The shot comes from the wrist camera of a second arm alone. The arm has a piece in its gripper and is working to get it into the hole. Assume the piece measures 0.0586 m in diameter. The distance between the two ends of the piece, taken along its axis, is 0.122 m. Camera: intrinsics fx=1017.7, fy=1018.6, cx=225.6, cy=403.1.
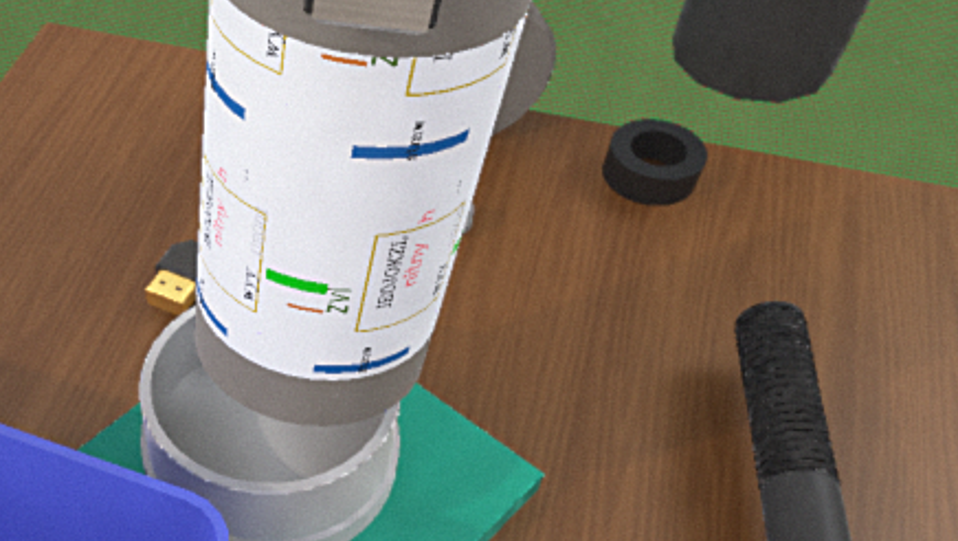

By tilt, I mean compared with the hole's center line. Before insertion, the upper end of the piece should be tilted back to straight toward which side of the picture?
Left
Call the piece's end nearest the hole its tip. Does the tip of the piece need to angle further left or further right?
Further right
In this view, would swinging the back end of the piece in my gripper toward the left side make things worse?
No
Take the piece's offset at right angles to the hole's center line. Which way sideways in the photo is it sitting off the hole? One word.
right
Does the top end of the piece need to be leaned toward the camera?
Yes
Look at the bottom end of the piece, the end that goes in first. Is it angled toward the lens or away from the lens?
toward
